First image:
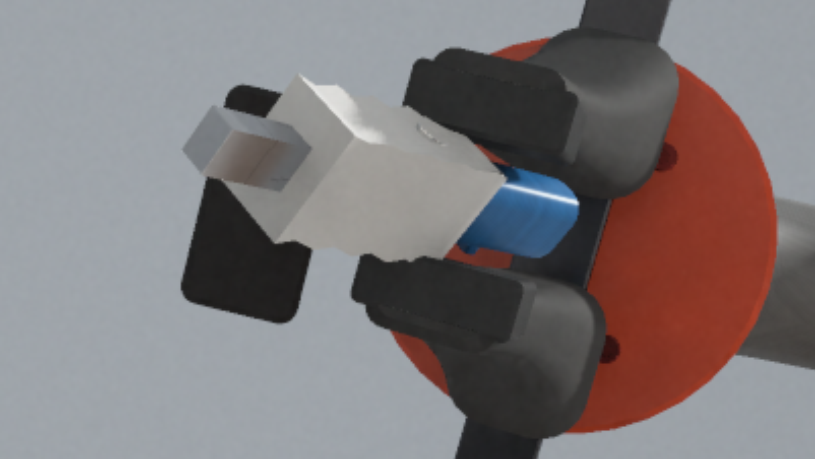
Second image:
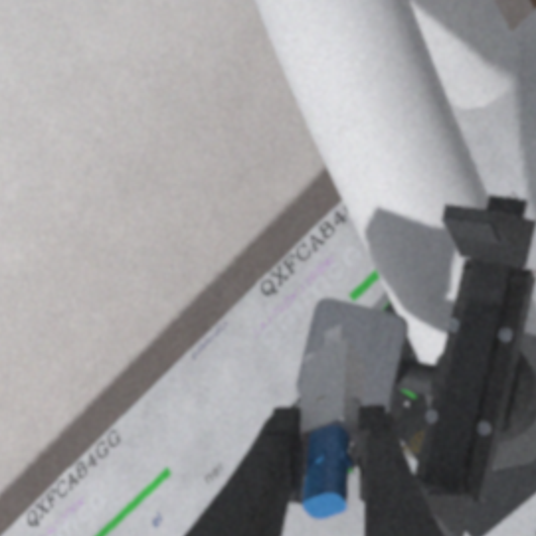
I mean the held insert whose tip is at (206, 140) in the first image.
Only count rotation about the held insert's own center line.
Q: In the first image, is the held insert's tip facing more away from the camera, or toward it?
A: Toward

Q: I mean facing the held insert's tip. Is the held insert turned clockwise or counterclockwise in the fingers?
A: Clockwise

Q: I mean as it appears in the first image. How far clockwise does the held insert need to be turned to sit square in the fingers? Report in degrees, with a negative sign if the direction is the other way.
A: -27.8

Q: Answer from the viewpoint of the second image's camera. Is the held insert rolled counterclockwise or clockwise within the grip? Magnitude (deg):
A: Counterclockwise, 27.8°
